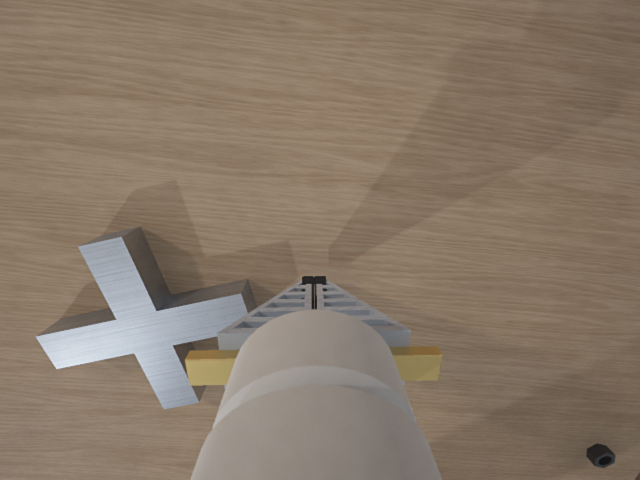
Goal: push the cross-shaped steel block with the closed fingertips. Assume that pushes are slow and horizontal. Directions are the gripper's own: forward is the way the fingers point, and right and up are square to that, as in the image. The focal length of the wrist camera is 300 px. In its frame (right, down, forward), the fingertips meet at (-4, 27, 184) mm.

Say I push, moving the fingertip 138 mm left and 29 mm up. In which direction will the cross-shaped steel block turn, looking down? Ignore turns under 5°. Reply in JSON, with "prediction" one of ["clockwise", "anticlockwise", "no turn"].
{"prediction": "anticlockwise"}
